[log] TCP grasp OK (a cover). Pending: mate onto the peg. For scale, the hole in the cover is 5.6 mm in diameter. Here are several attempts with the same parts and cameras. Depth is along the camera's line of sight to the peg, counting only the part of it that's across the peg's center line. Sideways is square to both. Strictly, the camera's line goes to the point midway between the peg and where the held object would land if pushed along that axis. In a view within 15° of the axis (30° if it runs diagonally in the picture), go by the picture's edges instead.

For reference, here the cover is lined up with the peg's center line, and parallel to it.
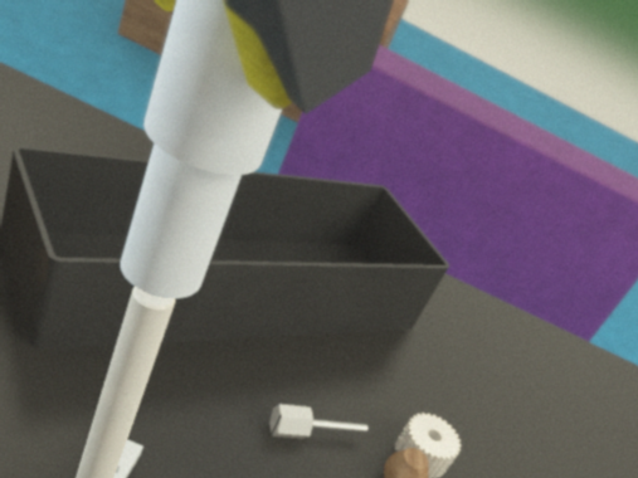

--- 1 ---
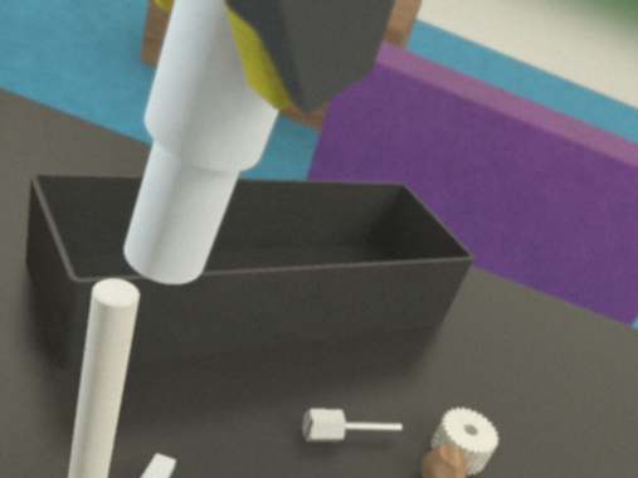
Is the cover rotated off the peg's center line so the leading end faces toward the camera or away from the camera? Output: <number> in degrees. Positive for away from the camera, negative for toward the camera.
6

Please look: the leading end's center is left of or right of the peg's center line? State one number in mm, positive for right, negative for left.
5.0

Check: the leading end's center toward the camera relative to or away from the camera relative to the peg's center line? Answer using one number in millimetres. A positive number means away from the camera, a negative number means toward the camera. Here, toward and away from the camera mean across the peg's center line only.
5.8

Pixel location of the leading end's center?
(164, 257)

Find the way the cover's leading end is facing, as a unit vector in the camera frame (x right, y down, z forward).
[-0.43, 0.68, 0.59]

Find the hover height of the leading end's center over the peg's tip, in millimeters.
2.1 mm

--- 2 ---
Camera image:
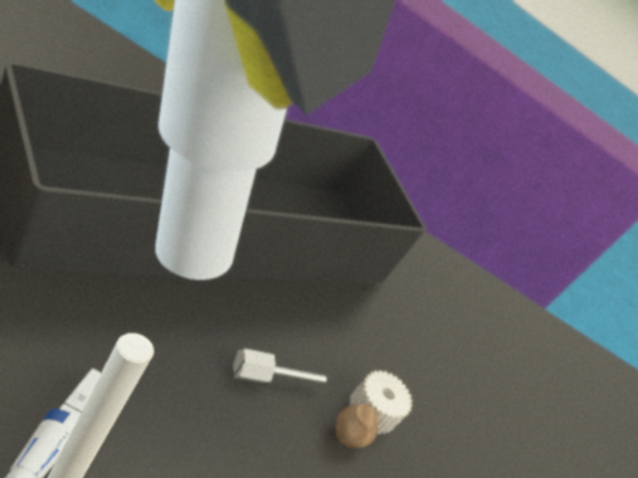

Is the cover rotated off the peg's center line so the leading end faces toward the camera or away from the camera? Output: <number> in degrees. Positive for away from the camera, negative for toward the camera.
4

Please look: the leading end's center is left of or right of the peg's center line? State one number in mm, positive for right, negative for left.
0.8

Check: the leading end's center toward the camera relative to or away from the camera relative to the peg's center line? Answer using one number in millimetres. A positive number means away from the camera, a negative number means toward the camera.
1.0

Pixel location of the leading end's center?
(194, 253)

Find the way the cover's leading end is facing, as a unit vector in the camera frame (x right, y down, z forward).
[-0.34, 0.66, 0.68]

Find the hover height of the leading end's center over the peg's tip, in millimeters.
21.2 mm

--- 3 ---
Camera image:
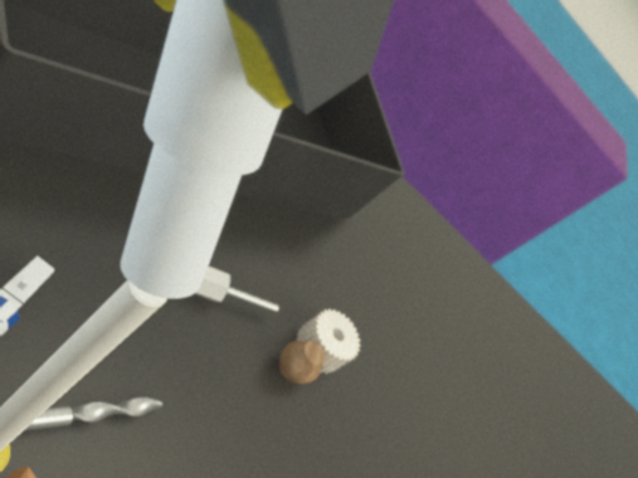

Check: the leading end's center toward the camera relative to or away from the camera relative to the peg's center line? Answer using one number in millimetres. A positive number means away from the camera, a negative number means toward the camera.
-1.2

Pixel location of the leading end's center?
(161, 273)

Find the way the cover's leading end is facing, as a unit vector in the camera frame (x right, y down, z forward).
[-0.42, 0.74, 0.52]

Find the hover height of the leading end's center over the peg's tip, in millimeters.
4.8 mm
